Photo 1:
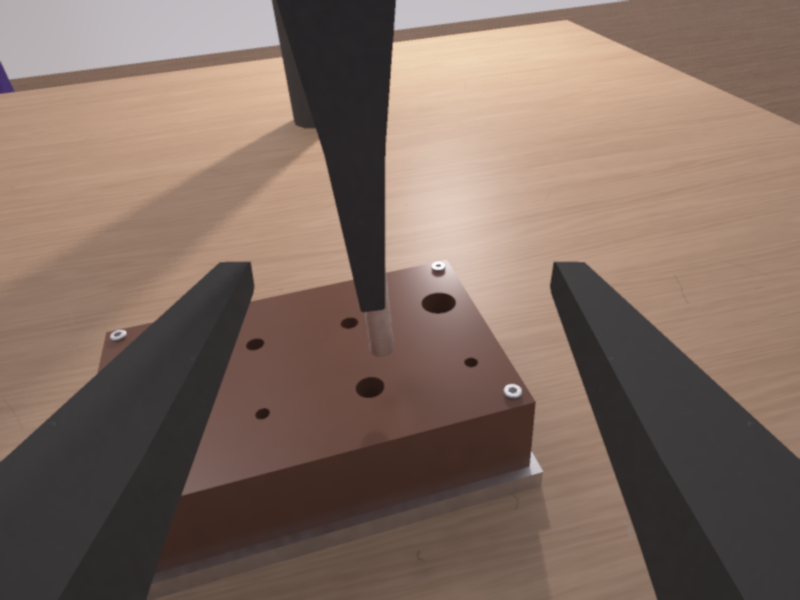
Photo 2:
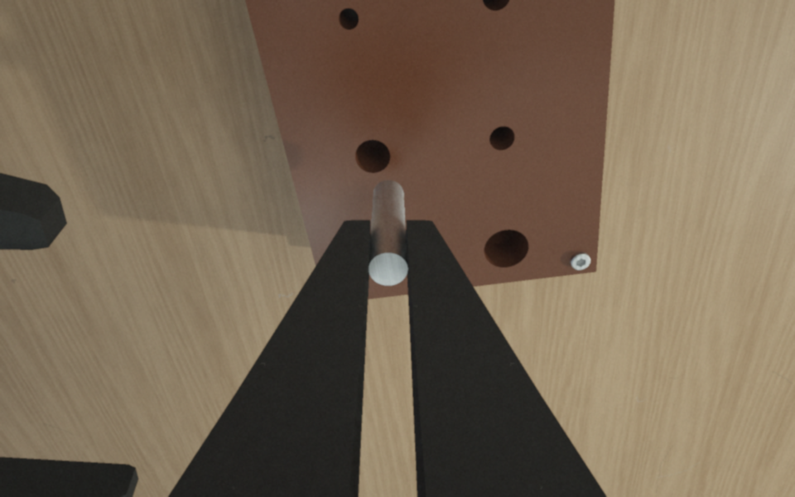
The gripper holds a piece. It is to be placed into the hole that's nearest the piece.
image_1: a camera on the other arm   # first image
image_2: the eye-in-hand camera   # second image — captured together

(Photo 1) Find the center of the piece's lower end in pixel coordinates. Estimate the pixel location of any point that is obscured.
(382, 348)
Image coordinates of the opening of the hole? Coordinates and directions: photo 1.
(370, 387)
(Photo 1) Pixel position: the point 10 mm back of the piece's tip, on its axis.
(379, 325)
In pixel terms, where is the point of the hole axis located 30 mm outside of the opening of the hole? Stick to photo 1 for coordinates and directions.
(359, 317)
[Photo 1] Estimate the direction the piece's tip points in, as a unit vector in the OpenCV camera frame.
[0.07, 0.80, 0.59]
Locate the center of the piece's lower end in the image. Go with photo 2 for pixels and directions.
(388, 194)
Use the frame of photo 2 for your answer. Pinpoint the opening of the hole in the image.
(372, 156)
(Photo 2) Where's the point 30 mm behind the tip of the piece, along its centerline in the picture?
(388, 254)
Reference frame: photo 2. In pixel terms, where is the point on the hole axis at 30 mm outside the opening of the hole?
(369, 205)
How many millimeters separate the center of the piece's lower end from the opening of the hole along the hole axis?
12 mm
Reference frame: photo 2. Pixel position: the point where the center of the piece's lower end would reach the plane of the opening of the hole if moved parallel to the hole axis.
(388, 175)
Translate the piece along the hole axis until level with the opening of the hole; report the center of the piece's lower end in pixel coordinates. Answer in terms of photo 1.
(385, 375)
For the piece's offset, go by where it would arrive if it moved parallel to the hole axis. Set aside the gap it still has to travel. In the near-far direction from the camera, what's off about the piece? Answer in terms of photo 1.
It's too far from the camera.
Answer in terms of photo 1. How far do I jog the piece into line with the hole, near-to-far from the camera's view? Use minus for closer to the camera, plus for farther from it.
-4 mm
